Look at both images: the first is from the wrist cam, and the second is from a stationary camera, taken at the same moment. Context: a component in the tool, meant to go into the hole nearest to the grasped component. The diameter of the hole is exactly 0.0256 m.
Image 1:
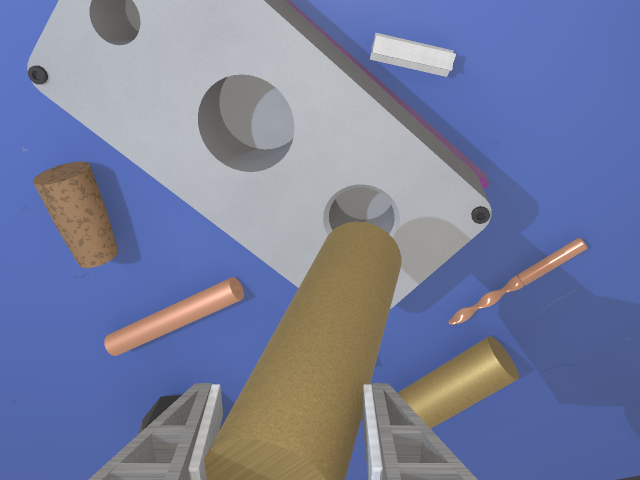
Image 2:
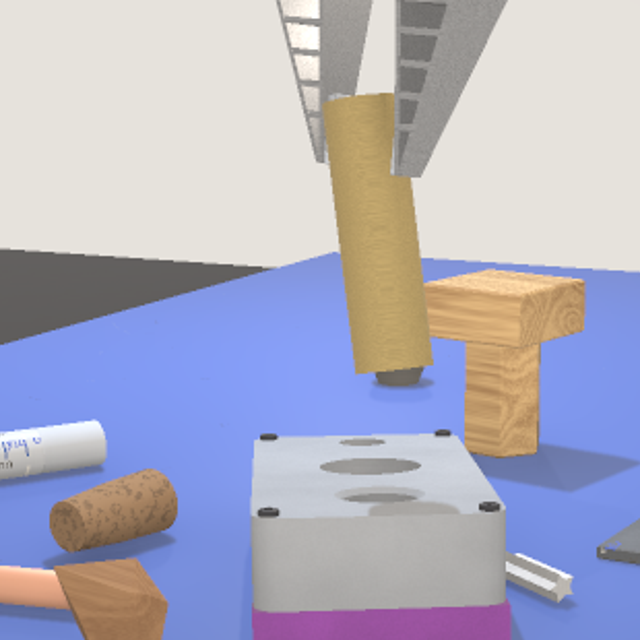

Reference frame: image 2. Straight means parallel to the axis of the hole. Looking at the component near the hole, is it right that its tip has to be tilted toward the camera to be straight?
No

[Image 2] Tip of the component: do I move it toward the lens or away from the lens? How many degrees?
Away from the lens, 6°

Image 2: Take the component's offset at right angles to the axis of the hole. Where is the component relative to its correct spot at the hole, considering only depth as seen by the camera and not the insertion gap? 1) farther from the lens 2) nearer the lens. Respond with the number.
1

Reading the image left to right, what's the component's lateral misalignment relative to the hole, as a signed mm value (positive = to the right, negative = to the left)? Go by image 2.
+5.3 mm

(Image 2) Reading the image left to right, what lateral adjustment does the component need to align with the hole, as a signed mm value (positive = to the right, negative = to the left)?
-5.3 mm

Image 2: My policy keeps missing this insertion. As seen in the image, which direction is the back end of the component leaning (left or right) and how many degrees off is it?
Left, 6 degrees

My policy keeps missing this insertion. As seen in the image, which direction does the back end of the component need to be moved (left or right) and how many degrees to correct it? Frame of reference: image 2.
Right, 6 degrees

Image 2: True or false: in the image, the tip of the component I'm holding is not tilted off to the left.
True
